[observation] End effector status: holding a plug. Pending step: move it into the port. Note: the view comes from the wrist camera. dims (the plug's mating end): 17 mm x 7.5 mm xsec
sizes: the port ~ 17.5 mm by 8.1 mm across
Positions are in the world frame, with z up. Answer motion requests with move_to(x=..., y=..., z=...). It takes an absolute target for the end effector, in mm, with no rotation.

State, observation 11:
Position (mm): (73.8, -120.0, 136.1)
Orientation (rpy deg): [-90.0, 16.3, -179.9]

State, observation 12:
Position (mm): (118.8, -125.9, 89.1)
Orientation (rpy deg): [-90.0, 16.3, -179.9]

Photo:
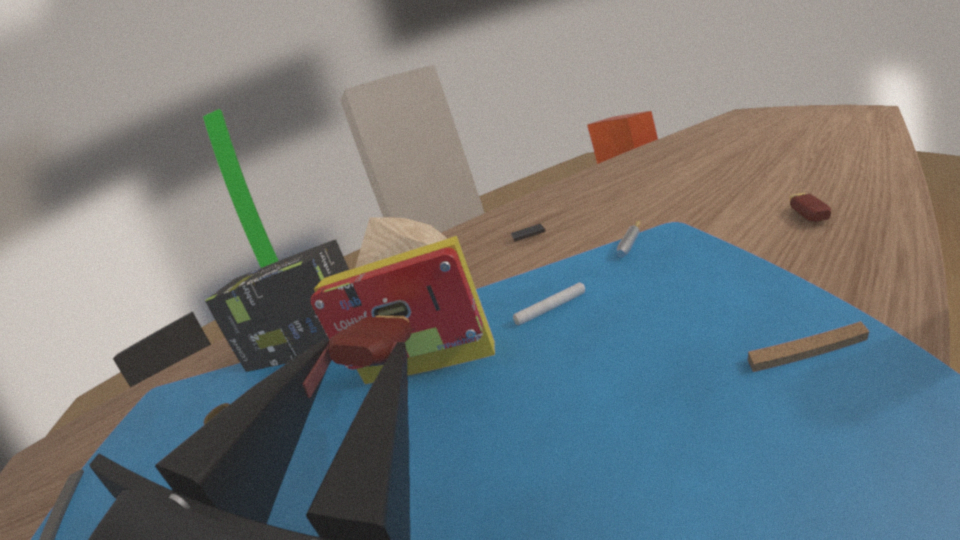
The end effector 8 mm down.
move_to(x=118.8, y=-125.9, z=81.1)
